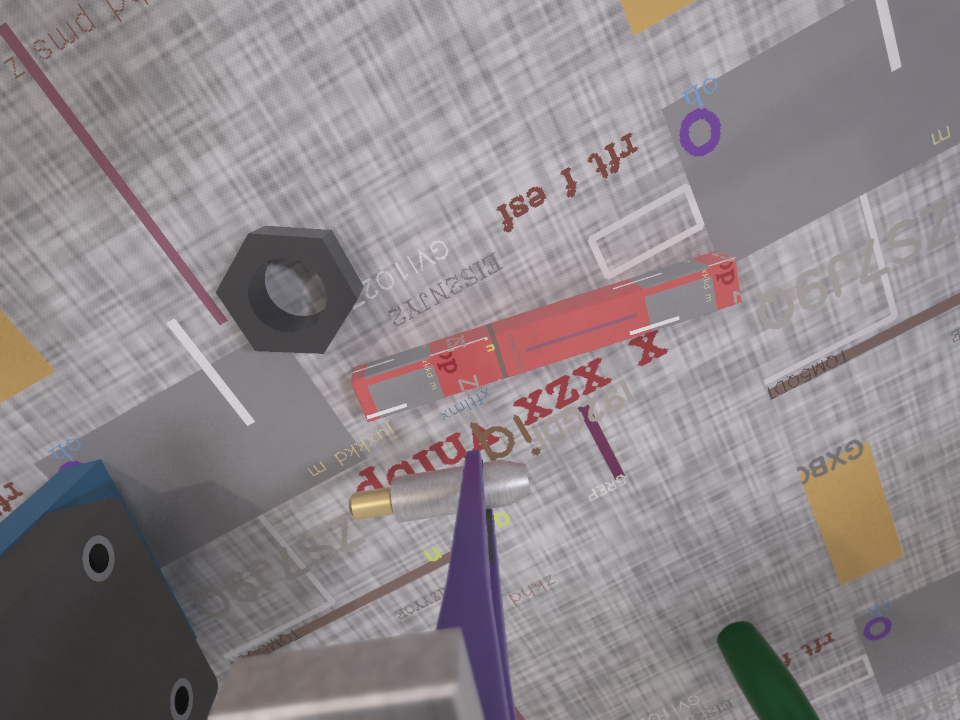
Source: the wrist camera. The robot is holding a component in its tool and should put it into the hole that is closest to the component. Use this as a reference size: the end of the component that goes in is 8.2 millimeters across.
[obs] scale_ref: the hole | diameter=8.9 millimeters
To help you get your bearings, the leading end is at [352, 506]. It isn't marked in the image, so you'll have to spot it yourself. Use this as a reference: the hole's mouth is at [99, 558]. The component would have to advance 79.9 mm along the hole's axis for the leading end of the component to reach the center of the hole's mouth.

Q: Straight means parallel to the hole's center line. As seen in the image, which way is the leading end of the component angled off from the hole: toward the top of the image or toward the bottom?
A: top

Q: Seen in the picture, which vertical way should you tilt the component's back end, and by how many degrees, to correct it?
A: Up, 4.8°

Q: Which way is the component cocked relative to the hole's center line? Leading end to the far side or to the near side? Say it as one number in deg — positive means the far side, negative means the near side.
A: 3.3

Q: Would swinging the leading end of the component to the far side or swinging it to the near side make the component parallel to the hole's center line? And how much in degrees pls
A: near side, 3.3 degrees

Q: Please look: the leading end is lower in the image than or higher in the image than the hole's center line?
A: lower
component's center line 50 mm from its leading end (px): [514, 481]
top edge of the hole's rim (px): [97, 543]
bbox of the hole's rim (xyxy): [88, 543, 109, 573]

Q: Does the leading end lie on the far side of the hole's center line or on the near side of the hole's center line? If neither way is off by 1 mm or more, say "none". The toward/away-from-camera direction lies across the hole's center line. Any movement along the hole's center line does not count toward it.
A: near side
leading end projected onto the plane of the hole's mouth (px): [95, 570]
